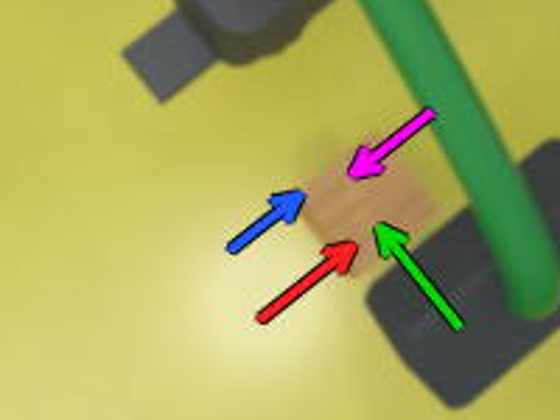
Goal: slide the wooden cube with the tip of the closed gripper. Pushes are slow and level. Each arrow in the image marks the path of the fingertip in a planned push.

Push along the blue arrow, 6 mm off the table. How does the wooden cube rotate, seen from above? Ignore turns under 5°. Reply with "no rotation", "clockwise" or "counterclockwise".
clockwise
